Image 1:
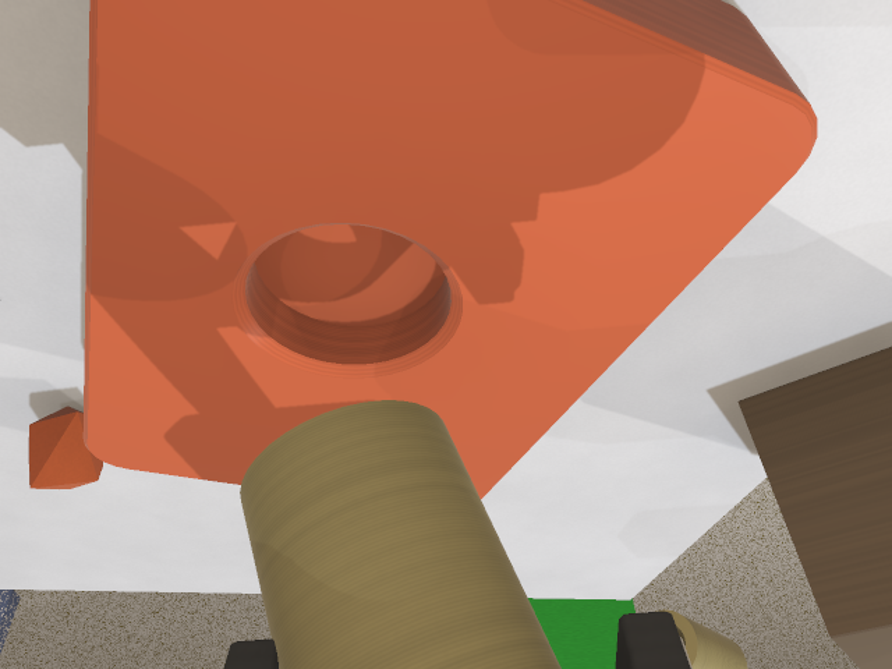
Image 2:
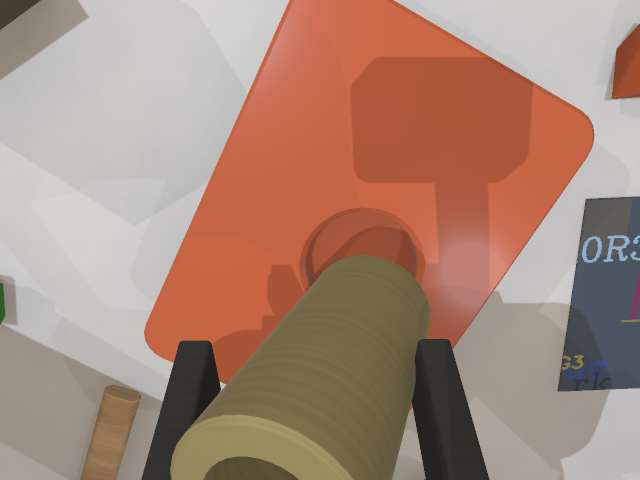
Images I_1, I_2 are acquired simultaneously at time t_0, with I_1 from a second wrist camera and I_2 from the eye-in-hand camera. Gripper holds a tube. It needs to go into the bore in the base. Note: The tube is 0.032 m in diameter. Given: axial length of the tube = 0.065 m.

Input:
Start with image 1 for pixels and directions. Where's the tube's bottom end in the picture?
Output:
[348, 469]

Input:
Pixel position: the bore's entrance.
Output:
[349, 310]

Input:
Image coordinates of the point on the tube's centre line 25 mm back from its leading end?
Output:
[404, 630]

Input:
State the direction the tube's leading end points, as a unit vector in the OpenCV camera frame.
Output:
[-0.37, -0.70, 0.61]

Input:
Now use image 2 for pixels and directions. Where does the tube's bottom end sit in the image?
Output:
[368, 312]

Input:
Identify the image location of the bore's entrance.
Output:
[362, 268]

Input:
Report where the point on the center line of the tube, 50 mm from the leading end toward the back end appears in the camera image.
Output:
[301, 441]

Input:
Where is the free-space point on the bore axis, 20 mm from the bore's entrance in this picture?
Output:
[368, 295]

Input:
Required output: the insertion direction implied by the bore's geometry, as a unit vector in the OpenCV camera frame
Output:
[-0.01, -0.34, 0.94]

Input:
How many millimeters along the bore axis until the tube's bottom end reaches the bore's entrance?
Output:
31.7 mm

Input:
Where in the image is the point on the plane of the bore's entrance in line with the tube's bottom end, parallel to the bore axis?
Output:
[358, 265]

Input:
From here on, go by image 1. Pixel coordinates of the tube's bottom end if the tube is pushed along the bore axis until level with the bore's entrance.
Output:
[357, 313]

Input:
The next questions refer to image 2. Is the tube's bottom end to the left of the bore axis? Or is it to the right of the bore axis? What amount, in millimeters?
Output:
Left, 1.0 mm

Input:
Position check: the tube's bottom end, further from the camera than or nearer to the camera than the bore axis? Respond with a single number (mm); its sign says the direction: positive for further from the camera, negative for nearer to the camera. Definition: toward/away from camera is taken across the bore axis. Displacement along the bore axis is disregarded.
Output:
-1.1

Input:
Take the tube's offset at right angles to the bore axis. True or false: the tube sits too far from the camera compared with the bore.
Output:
False

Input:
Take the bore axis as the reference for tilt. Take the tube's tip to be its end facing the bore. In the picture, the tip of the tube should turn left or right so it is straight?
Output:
left

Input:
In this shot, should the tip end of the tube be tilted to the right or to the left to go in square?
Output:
It should be tilted to the left.

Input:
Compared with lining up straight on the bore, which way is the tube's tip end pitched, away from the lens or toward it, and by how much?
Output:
Away from the lens, 5°

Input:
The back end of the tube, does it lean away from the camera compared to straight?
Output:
No

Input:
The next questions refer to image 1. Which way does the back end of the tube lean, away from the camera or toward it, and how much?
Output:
Toward the camera, 4 degrees.

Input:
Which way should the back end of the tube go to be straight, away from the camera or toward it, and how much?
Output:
Away from the camera, 4 degrees.
